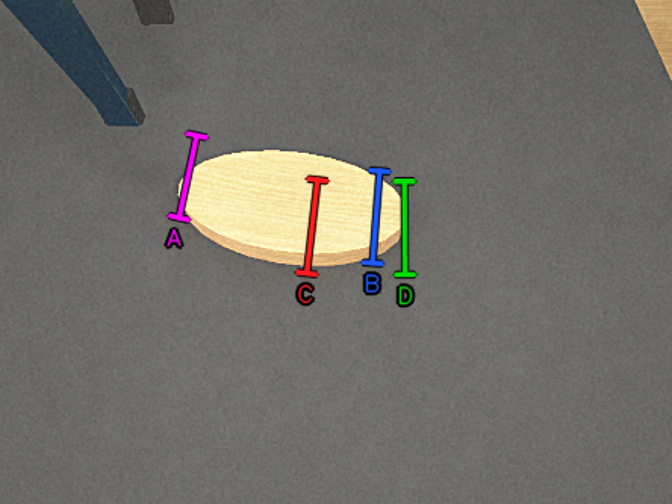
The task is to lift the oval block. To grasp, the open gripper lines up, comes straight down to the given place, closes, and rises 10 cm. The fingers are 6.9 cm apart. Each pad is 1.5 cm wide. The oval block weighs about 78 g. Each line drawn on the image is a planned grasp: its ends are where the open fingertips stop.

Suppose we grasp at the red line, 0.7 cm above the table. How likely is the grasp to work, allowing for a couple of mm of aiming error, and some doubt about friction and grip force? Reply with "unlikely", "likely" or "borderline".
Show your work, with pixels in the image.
Open fingertips: (306, 273) and (317, 179)
Way in: a finger hits the oval block at (329, 165).
Answer: unlikely
